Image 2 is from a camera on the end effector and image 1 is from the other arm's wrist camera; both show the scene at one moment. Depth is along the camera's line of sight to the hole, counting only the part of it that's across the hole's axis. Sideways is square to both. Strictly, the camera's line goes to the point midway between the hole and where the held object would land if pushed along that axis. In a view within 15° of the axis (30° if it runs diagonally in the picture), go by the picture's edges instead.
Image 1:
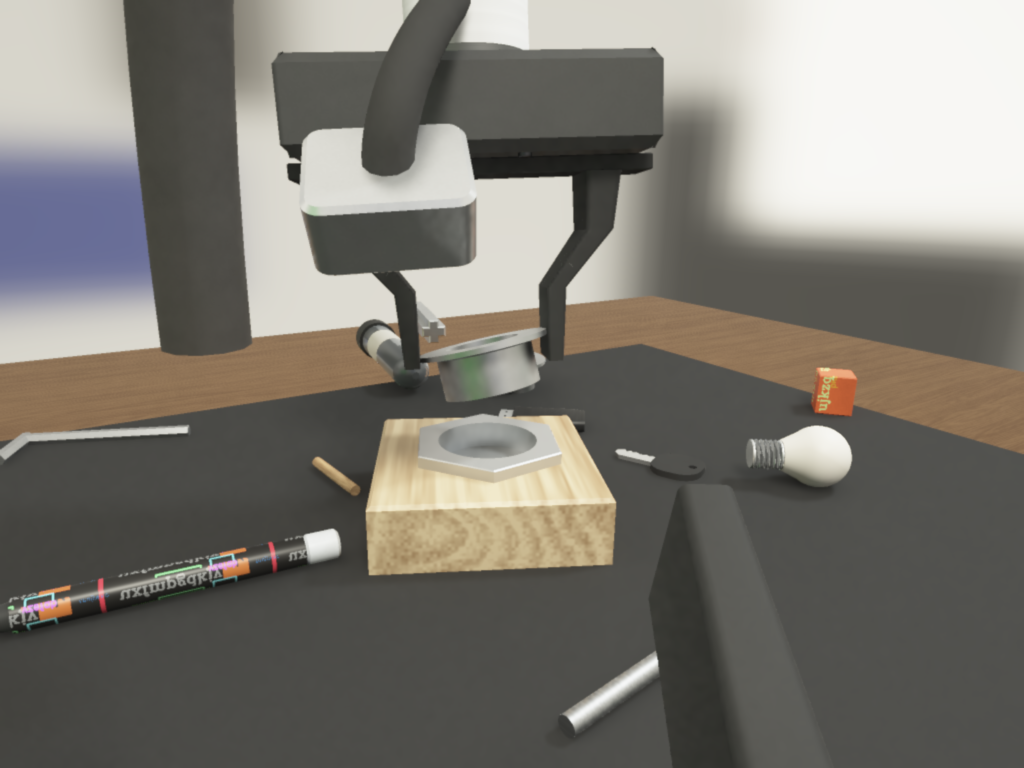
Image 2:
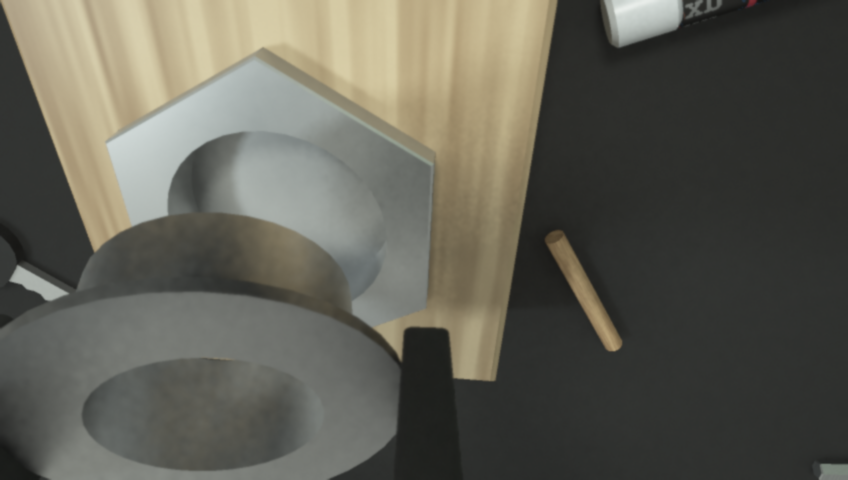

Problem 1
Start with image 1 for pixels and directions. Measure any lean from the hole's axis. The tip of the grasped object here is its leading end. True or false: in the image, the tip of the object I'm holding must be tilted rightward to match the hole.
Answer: False
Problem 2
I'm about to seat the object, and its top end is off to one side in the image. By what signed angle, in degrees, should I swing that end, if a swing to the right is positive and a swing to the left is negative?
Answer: 13°
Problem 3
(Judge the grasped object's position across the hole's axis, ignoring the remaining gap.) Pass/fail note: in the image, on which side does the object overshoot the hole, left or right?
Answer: Right
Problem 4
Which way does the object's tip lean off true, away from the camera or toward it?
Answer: Toward
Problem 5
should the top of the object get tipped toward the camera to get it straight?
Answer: yes
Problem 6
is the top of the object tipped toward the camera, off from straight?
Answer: no
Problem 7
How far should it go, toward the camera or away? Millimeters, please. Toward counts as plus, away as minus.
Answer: -1 mm
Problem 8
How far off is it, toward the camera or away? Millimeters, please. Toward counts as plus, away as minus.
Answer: +1 mm
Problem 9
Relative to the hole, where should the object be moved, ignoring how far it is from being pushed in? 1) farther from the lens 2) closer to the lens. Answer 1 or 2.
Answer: 1
